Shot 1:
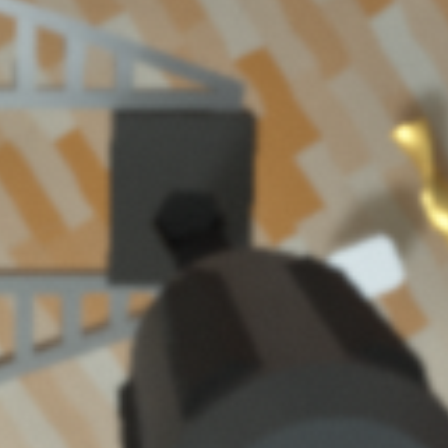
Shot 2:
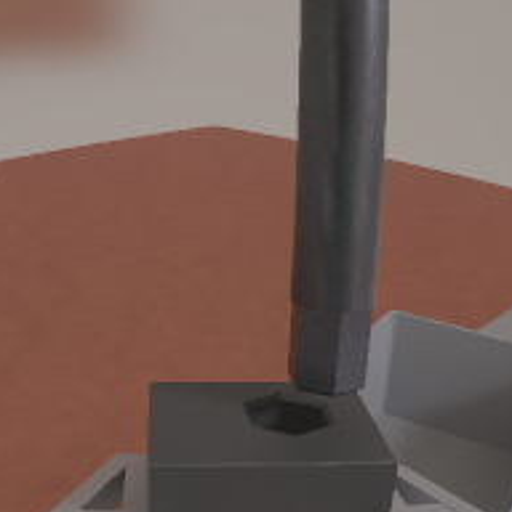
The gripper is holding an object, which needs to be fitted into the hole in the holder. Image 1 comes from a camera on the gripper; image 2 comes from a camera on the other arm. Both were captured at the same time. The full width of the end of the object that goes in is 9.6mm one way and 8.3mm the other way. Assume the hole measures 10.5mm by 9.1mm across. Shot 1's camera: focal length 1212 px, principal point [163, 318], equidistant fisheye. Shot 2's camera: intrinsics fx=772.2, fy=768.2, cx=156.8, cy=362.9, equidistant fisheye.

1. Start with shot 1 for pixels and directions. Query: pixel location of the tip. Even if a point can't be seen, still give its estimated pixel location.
[204, 257]
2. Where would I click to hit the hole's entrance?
[189, 222]
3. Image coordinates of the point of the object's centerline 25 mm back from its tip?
[224, 302]
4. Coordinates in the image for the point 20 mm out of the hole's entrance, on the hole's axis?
[196, 250]
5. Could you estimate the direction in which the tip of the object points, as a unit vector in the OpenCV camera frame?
[-0.06, -0.27, 0.96]
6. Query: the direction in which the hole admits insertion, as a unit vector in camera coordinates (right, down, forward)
[-0.02, -0.26, 0.96]
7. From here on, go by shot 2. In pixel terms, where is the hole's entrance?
[287, 413]
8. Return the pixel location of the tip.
[325, 384]
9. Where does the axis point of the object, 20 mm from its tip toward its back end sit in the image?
[337, 214]
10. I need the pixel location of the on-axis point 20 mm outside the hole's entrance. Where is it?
[297, 242]
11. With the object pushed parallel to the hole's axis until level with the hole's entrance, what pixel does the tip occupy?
[323, 404]
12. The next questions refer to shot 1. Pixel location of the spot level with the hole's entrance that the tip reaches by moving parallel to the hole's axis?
[203, 254]
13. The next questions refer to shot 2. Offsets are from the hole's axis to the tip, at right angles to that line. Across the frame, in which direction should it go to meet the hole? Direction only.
left
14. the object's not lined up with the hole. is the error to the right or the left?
to the right
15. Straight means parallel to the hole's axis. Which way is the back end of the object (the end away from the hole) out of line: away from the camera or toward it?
Away from the camera
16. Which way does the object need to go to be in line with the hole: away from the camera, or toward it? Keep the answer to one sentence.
It needs to go toward the camera.
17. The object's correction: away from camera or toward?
Toward the camera.
